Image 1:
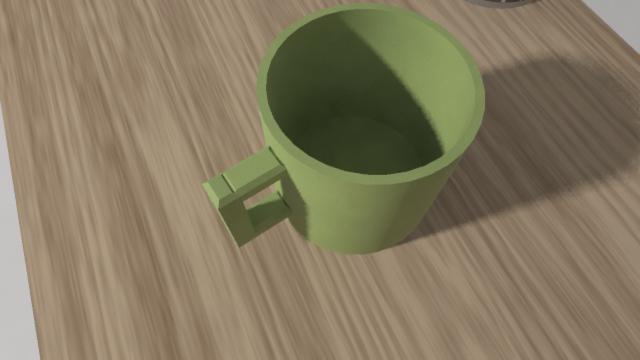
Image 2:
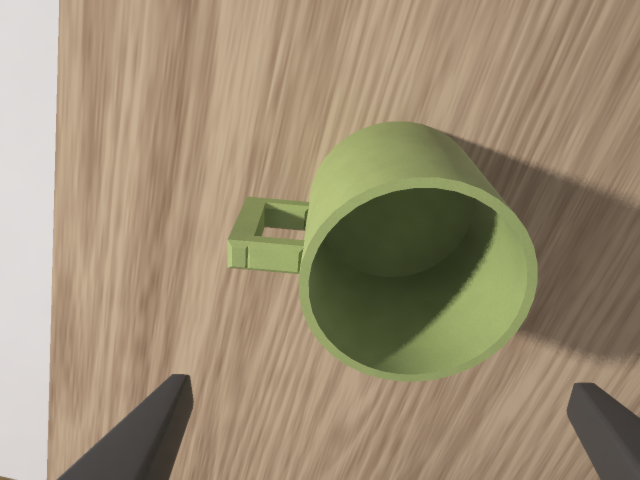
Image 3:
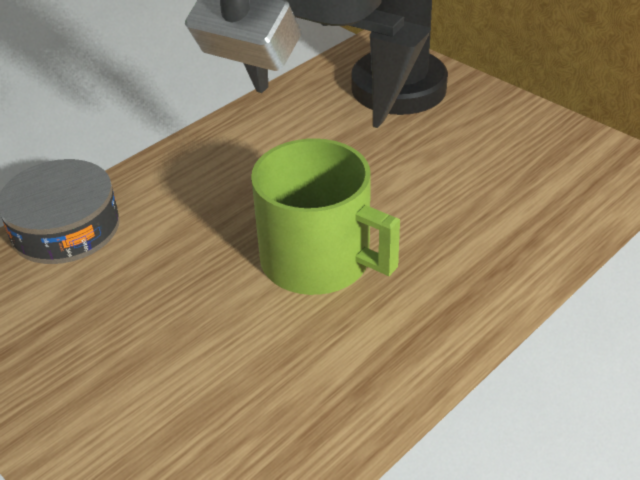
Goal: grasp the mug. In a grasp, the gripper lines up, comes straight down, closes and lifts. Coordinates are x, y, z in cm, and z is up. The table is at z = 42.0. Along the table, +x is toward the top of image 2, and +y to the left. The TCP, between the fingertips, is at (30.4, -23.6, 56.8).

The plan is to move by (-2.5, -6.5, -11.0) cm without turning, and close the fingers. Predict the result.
It's held firmly, and lifts cleanly.

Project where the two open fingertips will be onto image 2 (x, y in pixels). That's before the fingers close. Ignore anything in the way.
(416, 257) and (605, 260)
